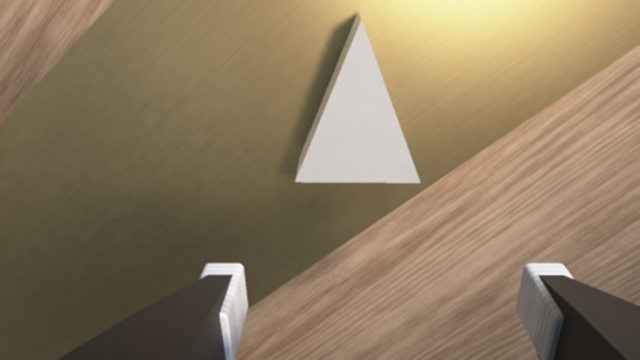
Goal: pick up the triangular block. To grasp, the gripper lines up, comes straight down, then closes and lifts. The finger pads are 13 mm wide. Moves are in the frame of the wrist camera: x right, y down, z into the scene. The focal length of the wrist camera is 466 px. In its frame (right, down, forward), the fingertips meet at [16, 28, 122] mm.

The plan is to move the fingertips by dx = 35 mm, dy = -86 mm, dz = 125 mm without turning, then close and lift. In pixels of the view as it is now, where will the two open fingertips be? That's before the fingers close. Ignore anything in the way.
[348, 71] and [483, 69]

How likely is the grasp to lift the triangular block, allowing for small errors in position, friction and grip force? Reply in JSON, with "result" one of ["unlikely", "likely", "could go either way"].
{"result": "unlikely"}
